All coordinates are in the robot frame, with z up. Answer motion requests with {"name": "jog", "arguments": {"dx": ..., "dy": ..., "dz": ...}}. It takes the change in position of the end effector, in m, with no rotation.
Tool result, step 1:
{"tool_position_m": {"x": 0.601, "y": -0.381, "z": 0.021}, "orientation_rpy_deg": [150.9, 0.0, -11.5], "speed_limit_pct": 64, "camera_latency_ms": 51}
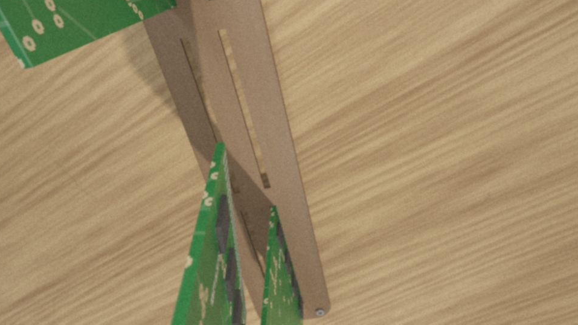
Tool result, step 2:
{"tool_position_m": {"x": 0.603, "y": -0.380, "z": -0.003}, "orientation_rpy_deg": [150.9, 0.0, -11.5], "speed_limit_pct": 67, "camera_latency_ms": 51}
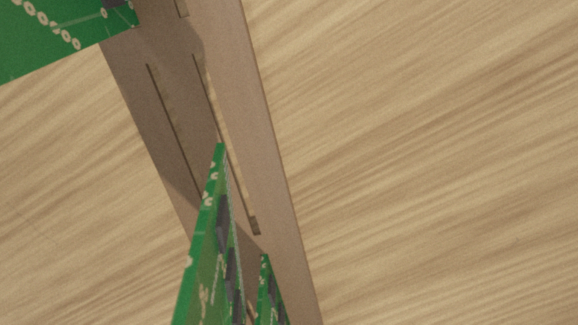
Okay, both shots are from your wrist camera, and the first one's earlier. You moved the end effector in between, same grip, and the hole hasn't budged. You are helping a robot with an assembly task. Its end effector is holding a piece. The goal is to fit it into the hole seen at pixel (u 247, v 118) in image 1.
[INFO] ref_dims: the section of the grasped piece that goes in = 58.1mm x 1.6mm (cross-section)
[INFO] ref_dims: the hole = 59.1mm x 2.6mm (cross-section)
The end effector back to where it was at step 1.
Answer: {"name": "jog", "arguments": {"dx": -0.002, "dy": -0.001, "dz": 0.024}}
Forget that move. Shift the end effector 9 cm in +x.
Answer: {"name": "jog", "arguments": {"dx": 0.090, "dy": 0.000, "dz": 0.000}}
